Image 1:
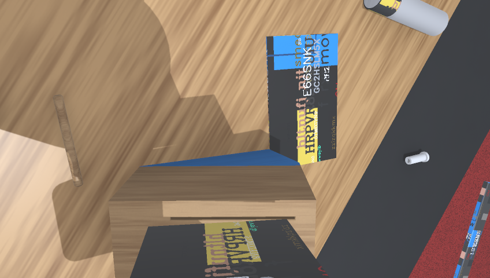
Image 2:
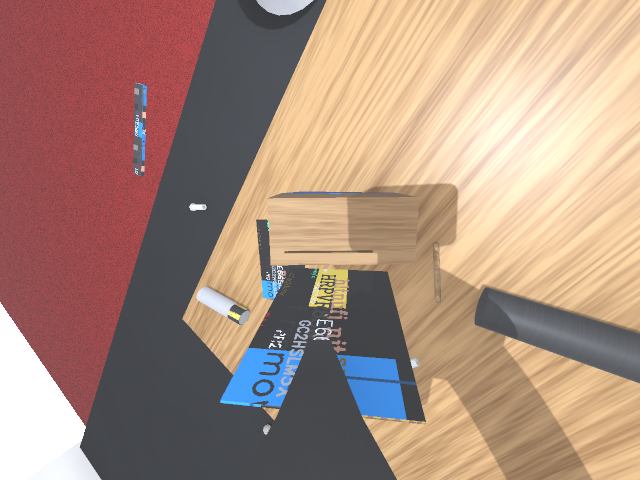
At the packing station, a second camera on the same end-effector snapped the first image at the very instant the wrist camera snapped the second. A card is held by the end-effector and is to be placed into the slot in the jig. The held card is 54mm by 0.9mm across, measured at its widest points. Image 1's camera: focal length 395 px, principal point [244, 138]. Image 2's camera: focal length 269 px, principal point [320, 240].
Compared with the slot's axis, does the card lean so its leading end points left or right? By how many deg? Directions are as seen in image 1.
6° left

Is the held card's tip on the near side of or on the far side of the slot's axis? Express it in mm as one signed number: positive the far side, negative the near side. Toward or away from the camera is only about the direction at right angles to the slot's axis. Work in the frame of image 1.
-5

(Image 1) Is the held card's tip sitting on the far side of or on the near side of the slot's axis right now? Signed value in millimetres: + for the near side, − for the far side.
5

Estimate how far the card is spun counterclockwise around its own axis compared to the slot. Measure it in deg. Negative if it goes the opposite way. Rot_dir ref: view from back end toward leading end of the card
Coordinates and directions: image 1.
0

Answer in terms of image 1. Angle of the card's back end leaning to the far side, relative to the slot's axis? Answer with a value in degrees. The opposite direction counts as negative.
-7

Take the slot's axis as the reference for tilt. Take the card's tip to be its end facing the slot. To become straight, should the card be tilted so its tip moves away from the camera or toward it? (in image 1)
It should be tilted so its tip moves toward the camera.

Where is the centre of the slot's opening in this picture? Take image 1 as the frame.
[232, 218]

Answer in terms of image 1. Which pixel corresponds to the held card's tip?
[218, 223]

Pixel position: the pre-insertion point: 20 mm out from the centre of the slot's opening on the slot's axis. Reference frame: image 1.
[230, 240]

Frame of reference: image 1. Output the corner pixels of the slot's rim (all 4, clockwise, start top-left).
[173, 217], [292, 216], [292, 219], [173, 220]

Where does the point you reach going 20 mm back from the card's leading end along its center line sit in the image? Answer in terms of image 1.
[222, 242]

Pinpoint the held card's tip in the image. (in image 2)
[338, 270]

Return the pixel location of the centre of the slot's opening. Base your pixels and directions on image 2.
[328, 251]

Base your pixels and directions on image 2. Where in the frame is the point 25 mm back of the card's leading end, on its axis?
[334, 292]

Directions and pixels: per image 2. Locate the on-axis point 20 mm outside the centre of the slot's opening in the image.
[329, 261]

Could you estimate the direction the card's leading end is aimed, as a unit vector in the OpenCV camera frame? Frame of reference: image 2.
[0.12, -0.33, 0.94]

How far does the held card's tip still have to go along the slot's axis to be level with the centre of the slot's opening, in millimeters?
17 mm

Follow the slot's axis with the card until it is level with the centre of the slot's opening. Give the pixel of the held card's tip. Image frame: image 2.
[336, 260]

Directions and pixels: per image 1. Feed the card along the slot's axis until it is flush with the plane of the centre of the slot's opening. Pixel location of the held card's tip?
[221, 206]

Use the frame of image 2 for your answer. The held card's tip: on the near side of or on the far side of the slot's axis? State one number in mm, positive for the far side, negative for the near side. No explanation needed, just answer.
6

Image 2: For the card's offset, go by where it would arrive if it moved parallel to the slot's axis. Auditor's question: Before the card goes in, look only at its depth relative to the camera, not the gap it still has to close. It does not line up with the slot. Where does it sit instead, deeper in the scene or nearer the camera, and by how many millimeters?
Deeper in the scene, 6 mm
